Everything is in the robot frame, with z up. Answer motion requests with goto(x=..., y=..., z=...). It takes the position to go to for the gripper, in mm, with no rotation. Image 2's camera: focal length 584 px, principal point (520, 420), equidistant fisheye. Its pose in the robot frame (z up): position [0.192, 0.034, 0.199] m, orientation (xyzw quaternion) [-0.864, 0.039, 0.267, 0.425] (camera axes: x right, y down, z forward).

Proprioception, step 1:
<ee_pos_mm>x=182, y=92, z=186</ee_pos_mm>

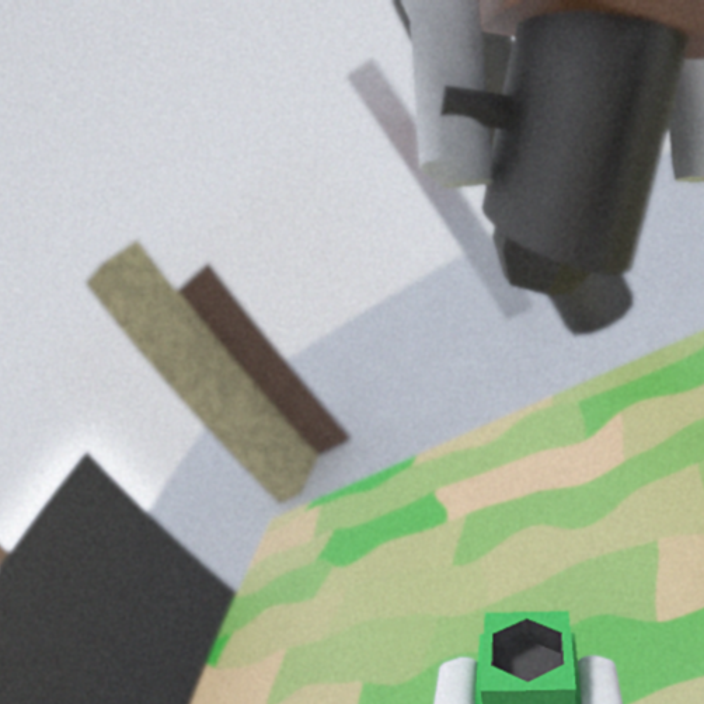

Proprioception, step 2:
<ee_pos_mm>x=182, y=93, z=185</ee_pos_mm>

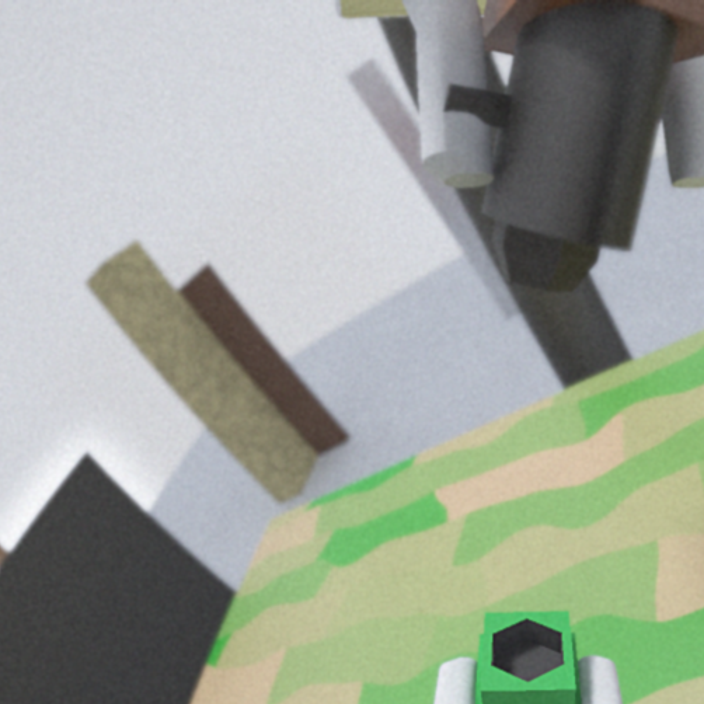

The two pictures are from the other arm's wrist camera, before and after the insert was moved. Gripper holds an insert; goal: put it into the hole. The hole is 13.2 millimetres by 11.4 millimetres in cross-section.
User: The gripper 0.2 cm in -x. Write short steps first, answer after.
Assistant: Now at x=182, y=93, z=185
Move by x=-2, y=0, z=0
x: 182 - 2 = 180
y: 93 + 0 = 93
z: 185 + 0 = 185
So: goto(x=180, y=93, z=185)

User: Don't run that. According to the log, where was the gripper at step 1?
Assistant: x=182, y=92, z=186
